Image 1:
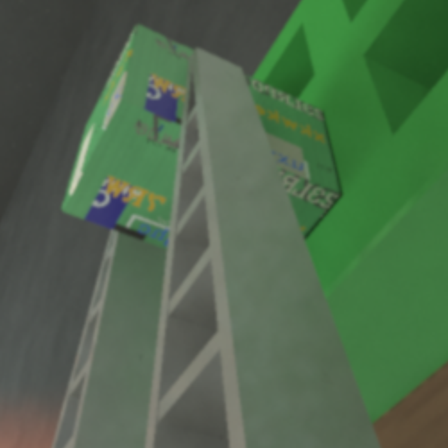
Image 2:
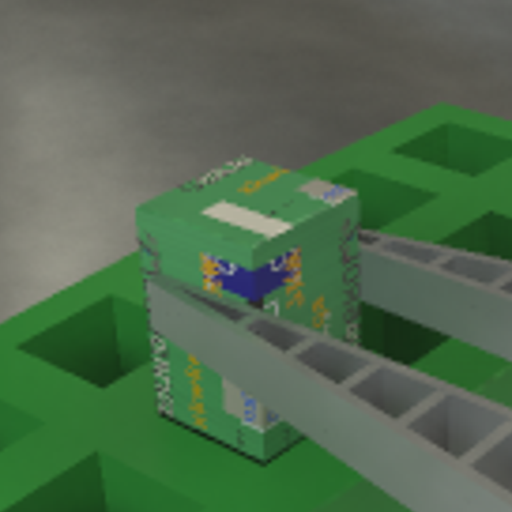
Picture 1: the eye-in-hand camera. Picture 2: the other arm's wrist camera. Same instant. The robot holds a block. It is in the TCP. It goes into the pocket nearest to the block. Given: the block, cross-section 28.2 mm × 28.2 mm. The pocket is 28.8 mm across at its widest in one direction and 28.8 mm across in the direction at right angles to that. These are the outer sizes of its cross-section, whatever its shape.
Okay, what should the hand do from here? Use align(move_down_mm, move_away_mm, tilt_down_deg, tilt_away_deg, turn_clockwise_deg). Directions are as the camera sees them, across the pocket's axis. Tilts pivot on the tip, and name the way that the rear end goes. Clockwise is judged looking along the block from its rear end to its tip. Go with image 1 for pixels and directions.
align(0.2, 0.2, 0, 0, 0)
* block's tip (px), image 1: (294, 195)
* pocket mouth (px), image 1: (294, 196)
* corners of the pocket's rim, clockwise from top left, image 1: (323, 109), (343, 195), (265, 288), (258, 196)
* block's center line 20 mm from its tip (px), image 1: (211, 160)
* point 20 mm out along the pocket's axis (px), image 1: (211, 161)
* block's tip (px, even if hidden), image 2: (259, 404)
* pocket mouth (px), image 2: (258, 405)
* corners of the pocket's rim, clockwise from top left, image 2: (154, 413), (253, 352), (362, 398), (264, 466)
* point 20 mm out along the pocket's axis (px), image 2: (252, 317)
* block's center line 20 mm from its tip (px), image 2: (253, 315)
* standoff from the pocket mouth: 0 mm
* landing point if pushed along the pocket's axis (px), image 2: (259, 405)
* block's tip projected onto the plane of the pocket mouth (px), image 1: (295, 195)
